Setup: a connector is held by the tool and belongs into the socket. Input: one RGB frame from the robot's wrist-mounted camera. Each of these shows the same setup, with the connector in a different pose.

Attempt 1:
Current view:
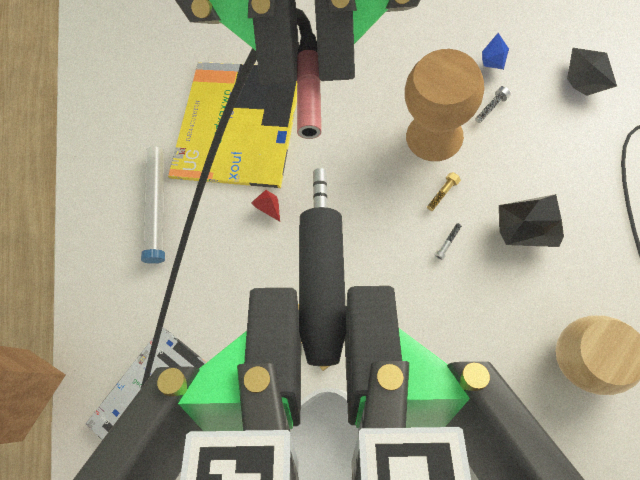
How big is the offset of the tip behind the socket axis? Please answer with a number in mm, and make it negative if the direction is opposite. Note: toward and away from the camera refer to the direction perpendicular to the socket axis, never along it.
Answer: 0.5

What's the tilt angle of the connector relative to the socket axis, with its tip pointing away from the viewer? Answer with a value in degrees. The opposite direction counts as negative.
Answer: 5.2

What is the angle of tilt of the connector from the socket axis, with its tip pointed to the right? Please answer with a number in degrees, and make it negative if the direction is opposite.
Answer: 0.1

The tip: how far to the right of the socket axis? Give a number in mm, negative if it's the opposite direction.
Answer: 2.6
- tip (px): (319, 170)
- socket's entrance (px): (309, 132)

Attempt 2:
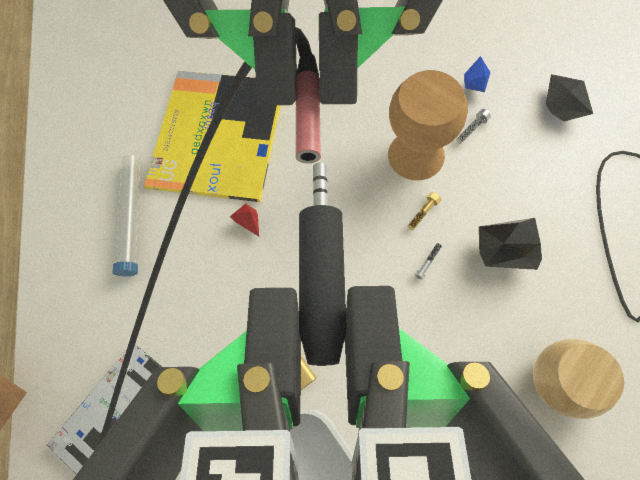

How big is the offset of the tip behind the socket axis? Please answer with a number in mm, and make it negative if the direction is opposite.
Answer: 0.0

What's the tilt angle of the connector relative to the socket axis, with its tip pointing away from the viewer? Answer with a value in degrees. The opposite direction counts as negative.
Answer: 0.0

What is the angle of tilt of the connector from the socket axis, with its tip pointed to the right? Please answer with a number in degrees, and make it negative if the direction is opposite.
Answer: 0.0

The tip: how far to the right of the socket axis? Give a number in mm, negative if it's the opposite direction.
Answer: 3.0
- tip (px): (319, 164)
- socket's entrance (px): (308, 156)
